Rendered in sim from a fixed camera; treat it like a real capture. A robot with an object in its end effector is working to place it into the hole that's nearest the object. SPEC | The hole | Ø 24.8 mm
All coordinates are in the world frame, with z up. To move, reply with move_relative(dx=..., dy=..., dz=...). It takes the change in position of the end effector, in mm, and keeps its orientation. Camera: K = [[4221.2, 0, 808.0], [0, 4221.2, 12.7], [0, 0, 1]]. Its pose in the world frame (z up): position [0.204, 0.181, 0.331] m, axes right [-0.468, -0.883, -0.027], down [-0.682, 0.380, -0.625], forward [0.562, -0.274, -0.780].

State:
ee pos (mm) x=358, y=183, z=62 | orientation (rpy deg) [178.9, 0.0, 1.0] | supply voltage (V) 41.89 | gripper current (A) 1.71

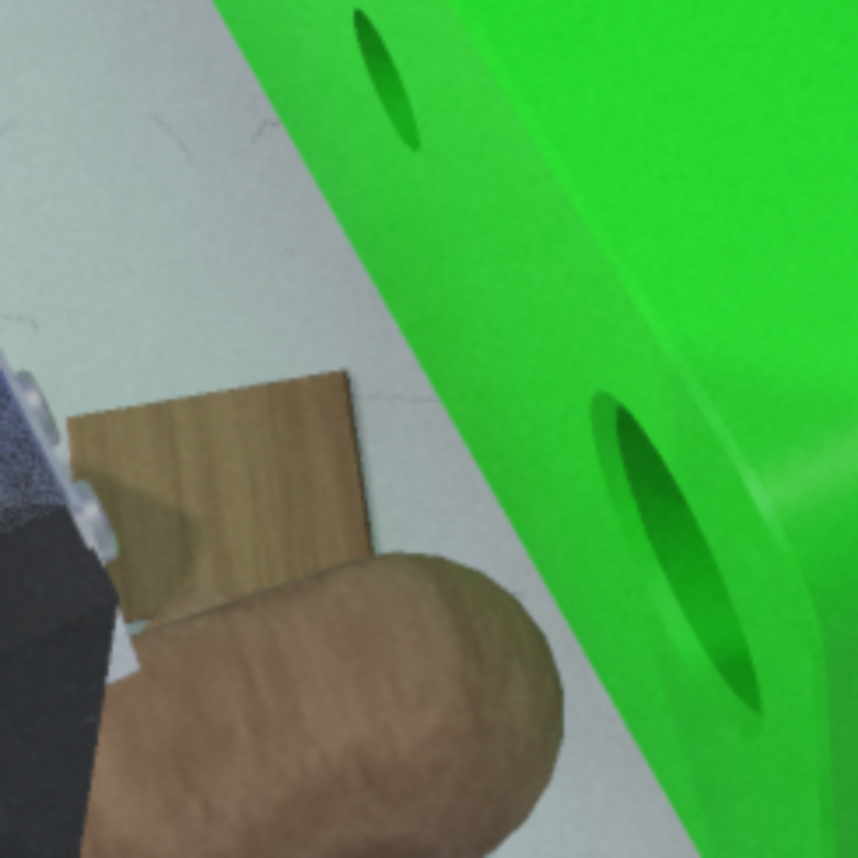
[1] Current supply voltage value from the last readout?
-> 41.89 V

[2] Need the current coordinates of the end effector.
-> x=358, y=183, z=62
